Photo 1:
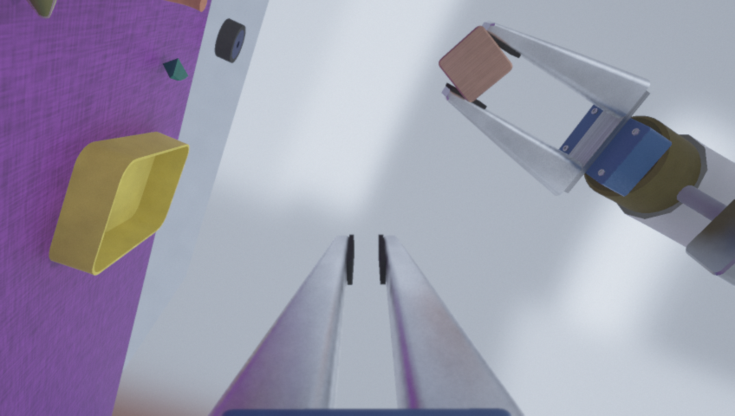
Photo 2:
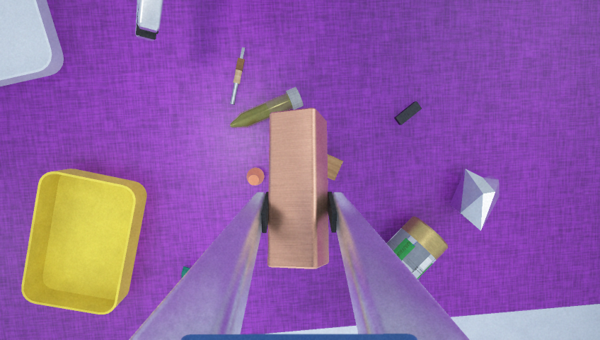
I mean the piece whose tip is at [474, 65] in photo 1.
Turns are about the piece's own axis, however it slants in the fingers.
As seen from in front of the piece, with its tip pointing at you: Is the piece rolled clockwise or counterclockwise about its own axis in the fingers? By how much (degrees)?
19 degrees clockwise

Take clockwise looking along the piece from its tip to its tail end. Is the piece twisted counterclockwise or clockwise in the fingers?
clockwise
